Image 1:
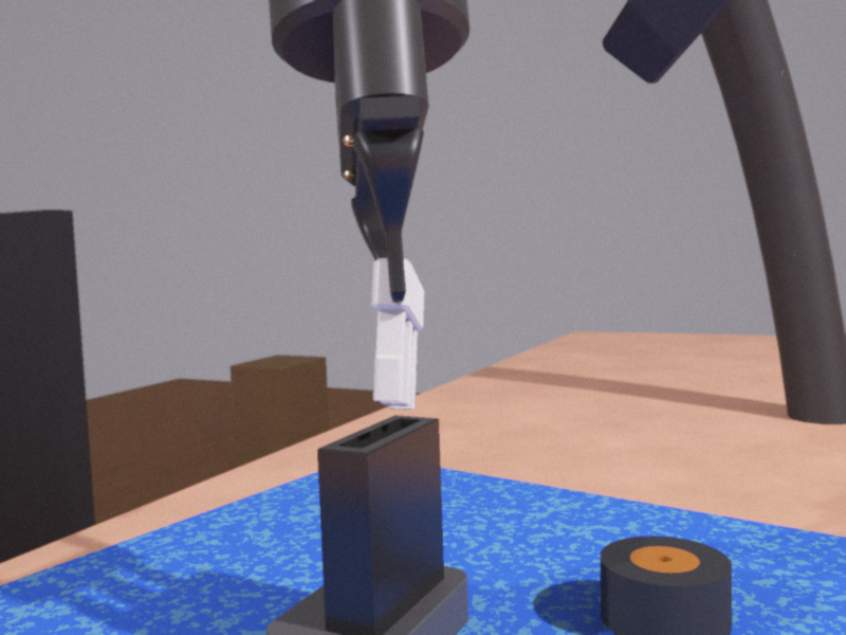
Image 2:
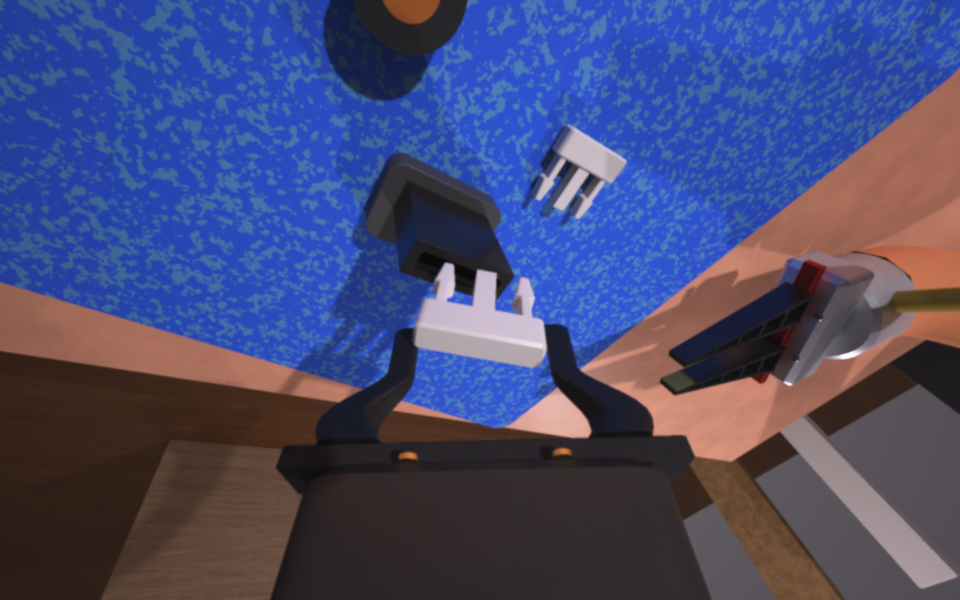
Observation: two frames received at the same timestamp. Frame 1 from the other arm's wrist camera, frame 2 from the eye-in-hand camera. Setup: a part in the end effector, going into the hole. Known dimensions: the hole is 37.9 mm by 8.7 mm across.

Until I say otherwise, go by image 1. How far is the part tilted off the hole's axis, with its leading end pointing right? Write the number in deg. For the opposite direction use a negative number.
-5
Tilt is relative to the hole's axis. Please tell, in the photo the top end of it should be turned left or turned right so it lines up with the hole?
left
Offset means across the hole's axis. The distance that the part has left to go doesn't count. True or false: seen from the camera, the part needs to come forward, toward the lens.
False
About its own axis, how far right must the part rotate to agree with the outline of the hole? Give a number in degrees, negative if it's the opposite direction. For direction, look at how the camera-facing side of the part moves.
-21
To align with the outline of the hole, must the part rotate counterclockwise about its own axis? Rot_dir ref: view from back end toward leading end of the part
No
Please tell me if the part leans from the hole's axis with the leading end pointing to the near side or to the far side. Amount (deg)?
16° to the near side
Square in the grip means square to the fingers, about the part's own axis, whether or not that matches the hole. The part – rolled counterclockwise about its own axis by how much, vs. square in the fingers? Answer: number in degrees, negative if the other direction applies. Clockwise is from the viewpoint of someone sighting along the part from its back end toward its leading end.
-12
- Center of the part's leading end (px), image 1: [395, 405]
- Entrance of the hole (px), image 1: [382, 432]
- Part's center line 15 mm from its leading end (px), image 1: [397, 354]
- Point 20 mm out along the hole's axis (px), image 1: [379, 367]
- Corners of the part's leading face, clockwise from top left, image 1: [373, 400], [400, 400], [414, 409], [390, 408]
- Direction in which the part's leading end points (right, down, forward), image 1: [-0.04, 0.98, -0.19]
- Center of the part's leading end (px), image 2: [485, 278]
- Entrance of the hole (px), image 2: [459, 274]
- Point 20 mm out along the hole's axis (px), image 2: [469, 306]
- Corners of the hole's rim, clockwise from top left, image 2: [422, 250], [502, 281], [492, 295], [412, 268]
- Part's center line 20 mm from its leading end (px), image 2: [482, 309]
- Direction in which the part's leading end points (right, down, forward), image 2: [0.06, -0.58, 0.81]
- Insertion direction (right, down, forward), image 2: [-0.21, -0.64, 0.74]
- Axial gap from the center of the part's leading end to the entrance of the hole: 10 mm
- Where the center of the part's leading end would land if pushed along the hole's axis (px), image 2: [479, 264]
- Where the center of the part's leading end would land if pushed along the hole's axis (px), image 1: [396, 437]
